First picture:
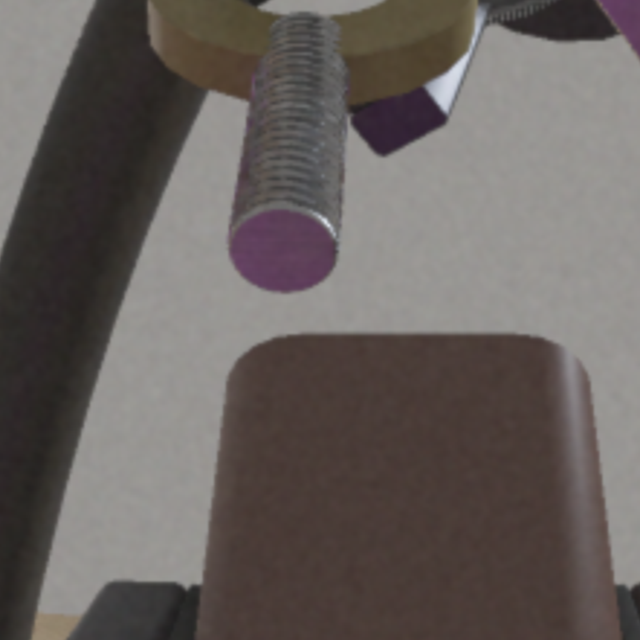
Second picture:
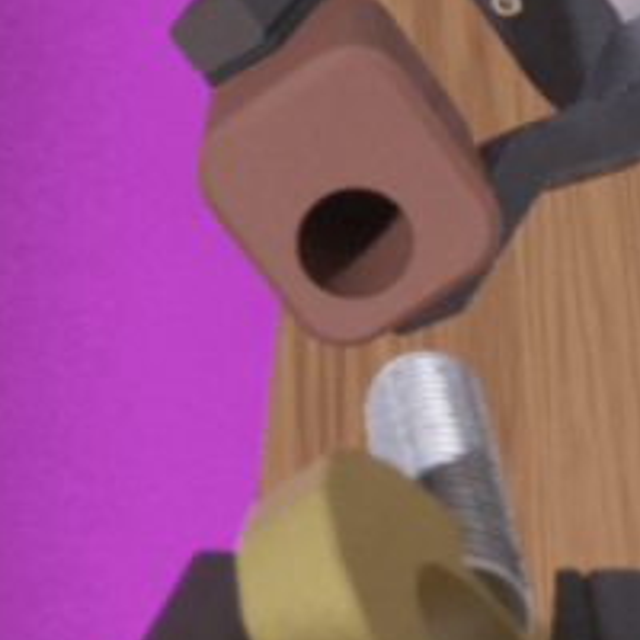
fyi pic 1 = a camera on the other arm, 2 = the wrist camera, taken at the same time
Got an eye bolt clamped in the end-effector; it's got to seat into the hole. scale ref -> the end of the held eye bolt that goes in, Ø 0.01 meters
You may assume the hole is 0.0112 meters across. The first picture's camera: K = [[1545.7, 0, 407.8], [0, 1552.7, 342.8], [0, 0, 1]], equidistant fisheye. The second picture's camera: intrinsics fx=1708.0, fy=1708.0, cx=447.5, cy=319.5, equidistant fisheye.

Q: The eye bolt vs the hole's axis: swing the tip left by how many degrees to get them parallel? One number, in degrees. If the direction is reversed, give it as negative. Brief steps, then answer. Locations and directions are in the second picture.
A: Tip at (424, 403)
30 mm back along its center line: (454, 590)
If it were straight, that would be at (457, 589)
The difference has a component of 3.4 px left
At about 15.05 px/mm, that's 3.4 / 15.05 = 0.2 mm
Its rear end leans asin(0.2 / 30) = 0° that way
Answer: 0
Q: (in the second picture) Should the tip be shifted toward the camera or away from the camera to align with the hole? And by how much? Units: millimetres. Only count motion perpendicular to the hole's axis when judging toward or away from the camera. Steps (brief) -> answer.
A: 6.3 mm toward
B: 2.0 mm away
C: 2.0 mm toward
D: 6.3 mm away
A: The second picture: tip at (424, 403), hole at (354, 244)
The first picture: tip at (282, 252), hole at (363, 454)
Let g be the gap along the axis, d the offset away from the second picture's camera, and s the offset to the right in the second picture
s ≈ 4.0 mm
In the second picture it looks 13.6 mm out along the axis: 0.33 g + 0.94 d - 0.04 s = 13.6
In the first picture it looks 17.1 mm out along the axis: 0.71 g - 0.35 d + 0.61 s = 17.1
Solving: g = 23.8 mm, d = 6.3 mm
Answer: A
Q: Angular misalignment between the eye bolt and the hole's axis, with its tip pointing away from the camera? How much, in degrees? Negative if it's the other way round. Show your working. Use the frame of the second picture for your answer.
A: Tip at (424, 403)
30 mm back along its center line: (454, 590)
If it were straight, that would be at (457, 589)
The difference has a component of 0.3 px toward the camera
At about 12.83 px/mm, that's 0.3 / 12.83 = 0.0 mm
Its rear end leans asin(0.0 / 30) = 0° that way
Answer: 0
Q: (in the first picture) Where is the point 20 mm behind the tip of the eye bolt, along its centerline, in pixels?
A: (296, 126)
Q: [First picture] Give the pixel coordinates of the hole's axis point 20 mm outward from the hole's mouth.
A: (368, 285)
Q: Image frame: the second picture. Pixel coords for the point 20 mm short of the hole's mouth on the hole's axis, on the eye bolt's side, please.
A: (363, 322)
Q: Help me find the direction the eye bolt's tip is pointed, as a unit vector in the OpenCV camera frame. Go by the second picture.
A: [-0.08, -0.37, 0.93]
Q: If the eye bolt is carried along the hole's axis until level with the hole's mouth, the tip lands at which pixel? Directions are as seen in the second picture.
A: (406, 300)
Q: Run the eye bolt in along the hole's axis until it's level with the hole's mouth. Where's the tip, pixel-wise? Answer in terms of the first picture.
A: (263, 447)
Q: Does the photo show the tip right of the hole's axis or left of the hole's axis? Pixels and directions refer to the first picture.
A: Left
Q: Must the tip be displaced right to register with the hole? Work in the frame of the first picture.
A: Yes
